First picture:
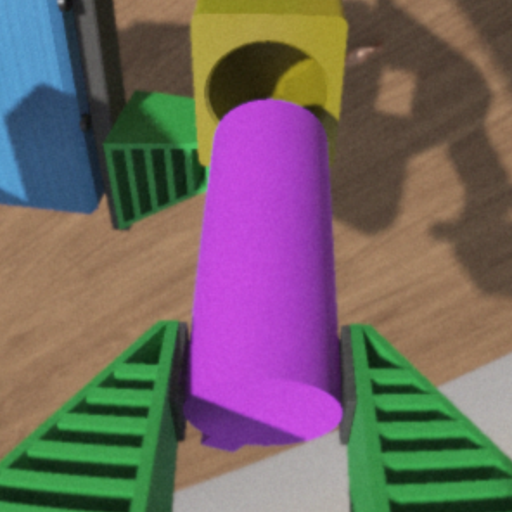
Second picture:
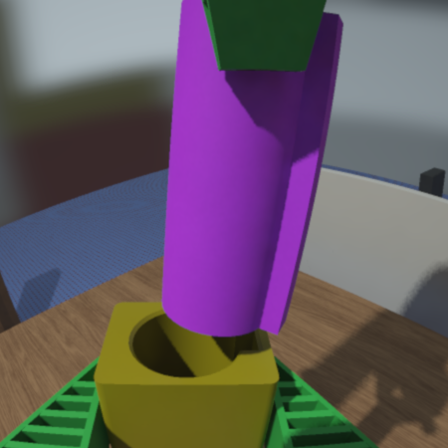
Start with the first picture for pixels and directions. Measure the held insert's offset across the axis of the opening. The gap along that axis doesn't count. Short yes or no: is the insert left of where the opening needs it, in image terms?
No
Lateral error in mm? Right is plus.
0.9 mm
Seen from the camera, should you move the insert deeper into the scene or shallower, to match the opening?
Shallower
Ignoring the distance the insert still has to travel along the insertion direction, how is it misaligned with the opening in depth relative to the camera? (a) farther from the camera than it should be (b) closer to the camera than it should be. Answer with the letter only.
a
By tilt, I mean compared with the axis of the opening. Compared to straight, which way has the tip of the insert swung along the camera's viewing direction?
Toward the camera
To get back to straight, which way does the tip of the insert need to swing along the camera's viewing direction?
Away from the camera
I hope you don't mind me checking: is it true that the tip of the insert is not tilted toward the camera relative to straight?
No
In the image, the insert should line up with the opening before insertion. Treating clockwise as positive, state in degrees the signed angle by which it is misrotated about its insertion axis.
+29°
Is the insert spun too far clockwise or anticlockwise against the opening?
clockwise
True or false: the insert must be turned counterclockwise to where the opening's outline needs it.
True
